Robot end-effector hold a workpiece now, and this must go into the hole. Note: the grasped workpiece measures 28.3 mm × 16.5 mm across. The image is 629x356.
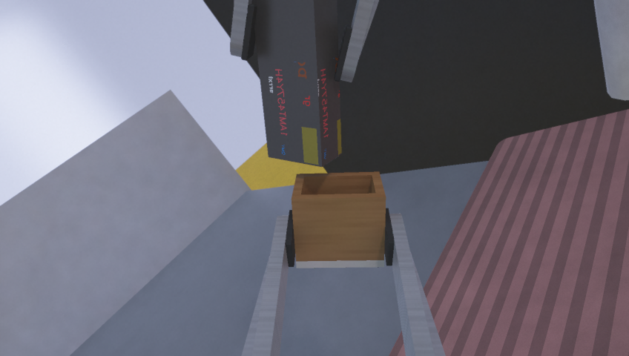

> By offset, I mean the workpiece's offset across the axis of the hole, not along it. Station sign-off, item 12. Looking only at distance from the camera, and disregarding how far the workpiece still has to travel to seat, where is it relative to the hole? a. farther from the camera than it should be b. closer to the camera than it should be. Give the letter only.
a
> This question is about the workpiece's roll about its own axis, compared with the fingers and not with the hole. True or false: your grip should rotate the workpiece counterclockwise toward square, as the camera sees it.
True
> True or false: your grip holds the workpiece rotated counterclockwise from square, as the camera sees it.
False
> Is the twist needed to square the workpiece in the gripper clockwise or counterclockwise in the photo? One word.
counterclockwise
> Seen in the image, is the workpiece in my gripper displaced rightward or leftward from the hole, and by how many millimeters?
Leftward, 13.9 mm
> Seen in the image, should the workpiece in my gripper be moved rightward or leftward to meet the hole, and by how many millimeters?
Rightward, 13.9 mm
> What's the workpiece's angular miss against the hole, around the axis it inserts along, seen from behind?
30 degrees clockwise
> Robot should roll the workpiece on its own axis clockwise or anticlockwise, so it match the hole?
anticlockwise
